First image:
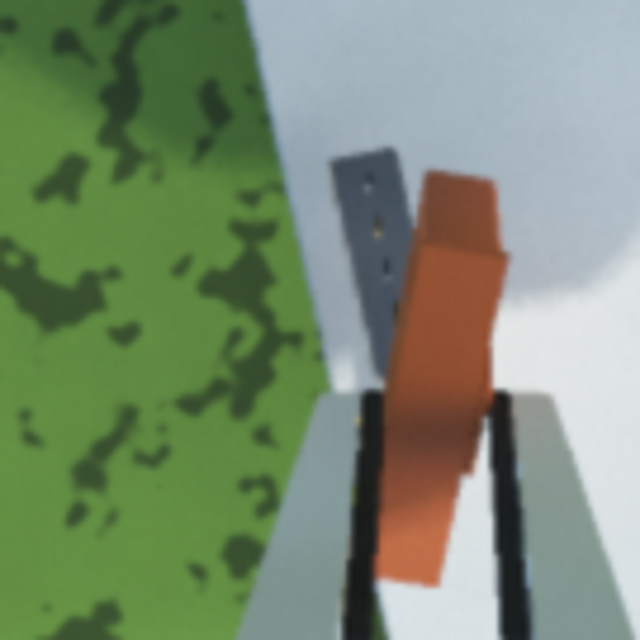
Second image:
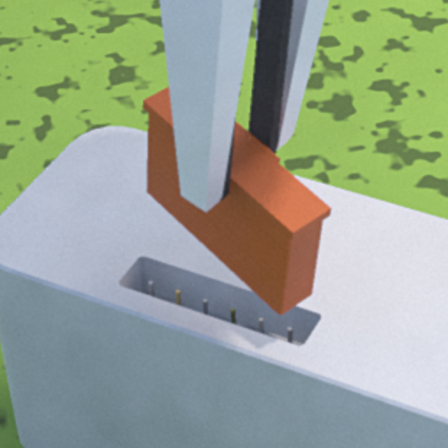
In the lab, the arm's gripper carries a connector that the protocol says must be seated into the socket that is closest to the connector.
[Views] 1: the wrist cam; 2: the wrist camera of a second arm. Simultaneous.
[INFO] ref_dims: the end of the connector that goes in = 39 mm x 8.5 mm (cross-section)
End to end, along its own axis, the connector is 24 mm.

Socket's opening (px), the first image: (392, 304)
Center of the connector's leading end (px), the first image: (431, 322)
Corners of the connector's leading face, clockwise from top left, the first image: (425, 167), (497, 179), (438, 466), (370, 456)
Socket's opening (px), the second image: (218, 299)
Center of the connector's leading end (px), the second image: (227, 241)
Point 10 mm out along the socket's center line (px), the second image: (215, 260)
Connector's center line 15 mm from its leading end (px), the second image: (231, 187)
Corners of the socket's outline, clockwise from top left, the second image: (140, 254), (323, 314), (302, 347), (116, 284)
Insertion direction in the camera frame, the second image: [0.01, 0.81, 0.59]
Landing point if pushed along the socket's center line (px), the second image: (229, 283)
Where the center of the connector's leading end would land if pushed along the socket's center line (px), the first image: (428, 296)
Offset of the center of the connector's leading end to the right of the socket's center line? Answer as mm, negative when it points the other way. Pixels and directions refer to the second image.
2.3
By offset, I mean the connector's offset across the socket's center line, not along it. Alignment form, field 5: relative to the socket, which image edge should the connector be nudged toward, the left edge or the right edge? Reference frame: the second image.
Left edge
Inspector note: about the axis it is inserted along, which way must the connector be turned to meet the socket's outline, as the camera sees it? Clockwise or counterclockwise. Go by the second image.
counterclockwise
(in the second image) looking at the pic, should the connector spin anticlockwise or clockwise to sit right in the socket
anticlockwise
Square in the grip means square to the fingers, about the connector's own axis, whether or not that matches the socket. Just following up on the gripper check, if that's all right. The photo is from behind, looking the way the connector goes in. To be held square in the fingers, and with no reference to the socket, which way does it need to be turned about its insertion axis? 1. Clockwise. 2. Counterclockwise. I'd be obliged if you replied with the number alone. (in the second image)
2
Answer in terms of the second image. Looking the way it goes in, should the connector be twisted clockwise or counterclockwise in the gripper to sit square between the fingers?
It should be twisted counterclockwise in the gripper.
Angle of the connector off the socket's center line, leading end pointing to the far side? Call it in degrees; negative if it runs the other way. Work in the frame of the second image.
8
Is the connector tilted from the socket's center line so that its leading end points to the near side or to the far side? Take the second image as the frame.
Far side
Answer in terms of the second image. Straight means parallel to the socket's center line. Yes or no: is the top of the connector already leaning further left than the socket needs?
no
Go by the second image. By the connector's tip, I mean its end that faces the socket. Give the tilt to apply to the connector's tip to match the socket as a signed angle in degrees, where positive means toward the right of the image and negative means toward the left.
+5°
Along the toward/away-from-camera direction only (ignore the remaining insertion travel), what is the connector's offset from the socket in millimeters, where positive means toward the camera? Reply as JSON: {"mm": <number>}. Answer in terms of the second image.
{"mm": -4.0}
